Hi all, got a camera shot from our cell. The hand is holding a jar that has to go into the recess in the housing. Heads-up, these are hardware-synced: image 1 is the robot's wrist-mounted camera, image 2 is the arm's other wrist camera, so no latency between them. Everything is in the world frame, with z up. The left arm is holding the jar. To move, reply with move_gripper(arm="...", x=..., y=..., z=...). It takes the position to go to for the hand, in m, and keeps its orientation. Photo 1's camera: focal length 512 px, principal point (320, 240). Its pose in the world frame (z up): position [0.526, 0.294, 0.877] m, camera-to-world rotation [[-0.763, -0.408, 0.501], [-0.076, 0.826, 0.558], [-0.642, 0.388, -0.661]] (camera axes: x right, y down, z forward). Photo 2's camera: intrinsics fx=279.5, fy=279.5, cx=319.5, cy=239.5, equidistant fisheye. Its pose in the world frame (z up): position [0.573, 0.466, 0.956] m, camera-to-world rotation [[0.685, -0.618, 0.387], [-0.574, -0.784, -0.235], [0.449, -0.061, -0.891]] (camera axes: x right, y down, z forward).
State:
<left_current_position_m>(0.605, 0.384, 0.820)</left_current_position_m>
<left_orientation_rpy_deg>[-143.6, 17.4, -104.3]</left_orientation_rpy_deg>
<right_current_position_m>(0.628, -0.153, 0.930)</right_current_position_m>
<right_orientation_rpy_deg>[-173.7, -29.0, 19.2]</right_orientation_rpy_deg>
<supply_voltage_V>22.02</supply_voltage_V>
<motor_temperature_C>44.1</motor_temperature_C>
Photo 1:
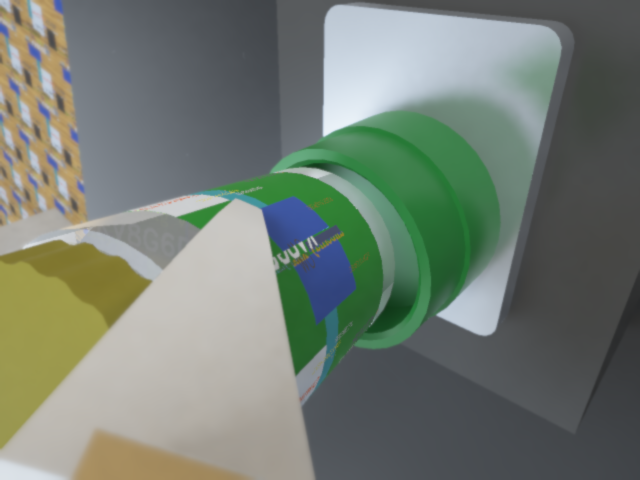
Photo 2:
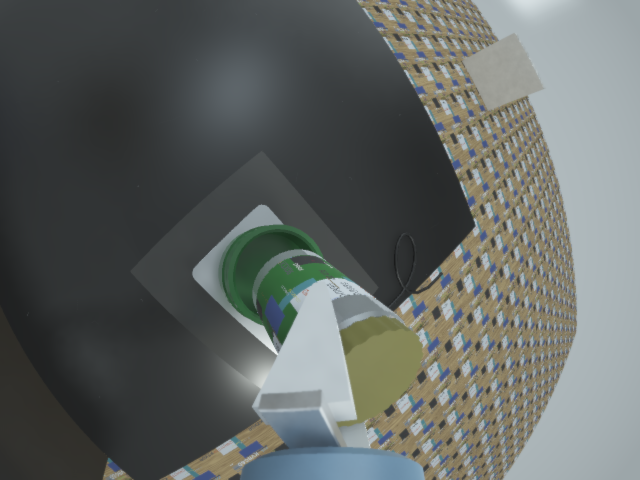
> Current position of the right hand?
(0.628, -0.153, 0.930)

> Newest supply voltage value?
22.02 V

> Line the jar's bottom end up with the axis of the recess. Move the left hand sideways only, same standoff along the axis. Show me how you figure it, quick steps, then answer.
Now at (0.605, 0.384, 0.820)
Move by (0.002, 0.009, 0.000)
x: 0.605 + 0.002 = 0.607
y: 0.384 + 0.009 = 0.393
z: 0.820 + 0.000 = 0.820
=> move_gripper(arm="left", x=0.607, y=0.393, z=0.820)
